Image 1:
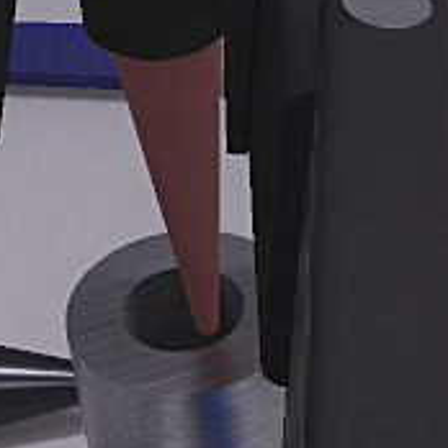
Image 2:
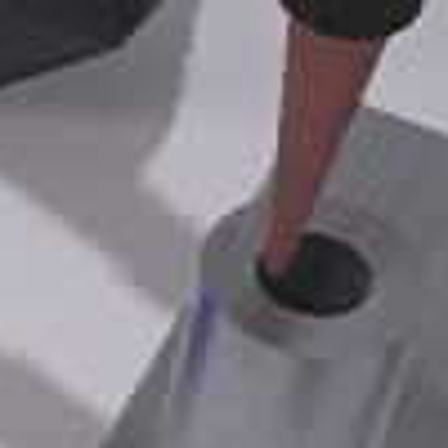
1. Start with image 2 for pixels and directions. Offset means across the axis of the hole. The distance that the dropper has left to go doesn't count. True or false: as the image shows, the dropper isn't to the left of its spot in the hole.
False
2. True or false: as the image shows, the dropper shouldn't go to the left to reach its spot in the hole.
True
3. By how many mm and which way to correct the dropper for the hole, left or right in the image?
3 mm right
